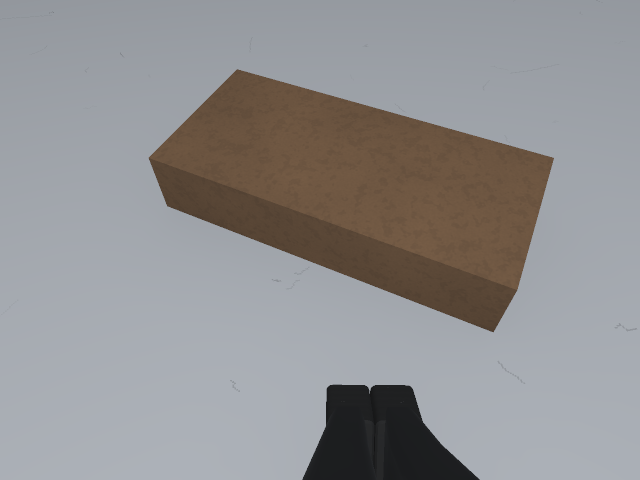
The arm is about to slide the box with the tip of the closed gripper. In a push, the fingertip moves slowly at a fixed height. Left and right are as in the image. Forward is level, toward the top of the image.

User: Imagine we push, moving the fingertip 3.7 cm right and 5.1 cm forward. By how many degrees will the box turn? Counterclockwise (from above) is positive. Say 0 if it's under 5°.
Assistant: 18
